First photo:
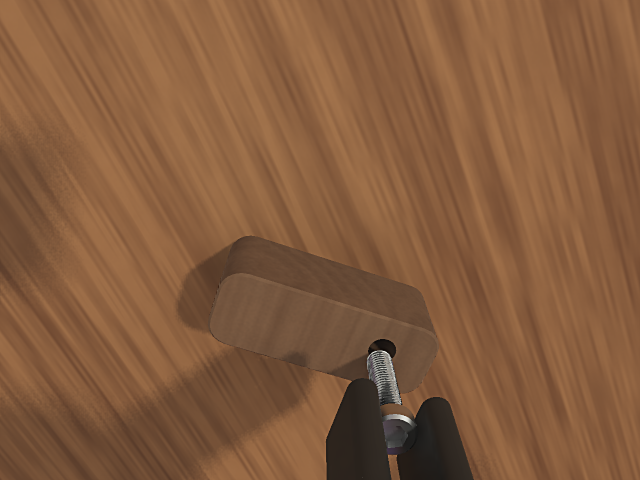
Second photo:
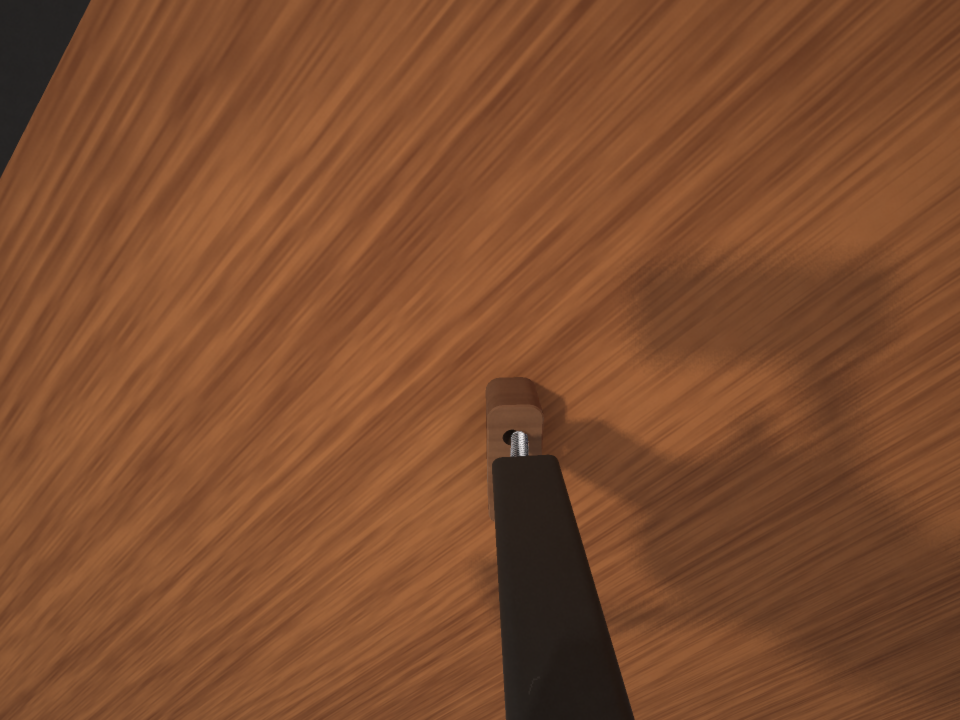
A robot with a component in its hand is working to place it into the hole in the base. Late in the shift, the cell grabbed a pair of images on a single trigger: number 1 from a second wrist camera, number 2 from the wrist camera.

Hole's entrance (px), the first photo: (382, 350)
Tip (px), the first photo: (379, 360)
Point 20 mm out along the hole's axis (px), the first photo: (392, 407)
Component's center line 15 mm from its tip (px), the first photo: (386, 396)
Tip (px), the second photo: (519, 437)
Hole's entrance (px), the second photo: (512, 437)
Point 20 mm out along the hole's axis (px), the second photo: (517, 476)
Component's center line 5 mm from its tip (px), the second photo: (519, 446)
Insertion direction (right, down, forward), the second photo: [-0.01, -0.41, 0.91]
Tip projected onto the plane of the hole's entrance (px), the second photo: (519, 436)
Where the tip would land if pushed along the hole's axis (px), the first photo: (378, 359)
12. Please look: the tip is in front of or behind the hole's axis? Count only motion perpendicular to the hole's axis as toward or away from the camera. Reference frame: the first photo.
Behind
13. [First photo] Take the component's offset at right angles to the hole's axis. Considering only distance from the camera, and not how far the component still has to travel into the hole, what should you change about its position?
Move it closer to the camera
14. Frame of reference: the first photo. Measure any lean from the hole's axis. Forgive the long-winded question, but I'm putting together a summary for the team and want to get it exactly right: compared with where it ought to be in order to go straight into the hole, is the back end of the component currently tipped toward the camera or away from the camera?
Toward
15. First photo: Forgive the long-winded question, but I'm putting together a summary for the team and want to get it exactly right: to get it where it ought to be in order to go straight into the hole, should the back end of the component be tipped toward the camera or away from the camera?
Away
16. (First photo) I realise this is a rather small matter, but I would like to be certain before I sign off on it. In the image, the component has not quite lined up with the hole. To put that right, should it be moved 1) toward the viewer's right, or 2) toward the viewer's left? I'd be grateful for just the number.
1
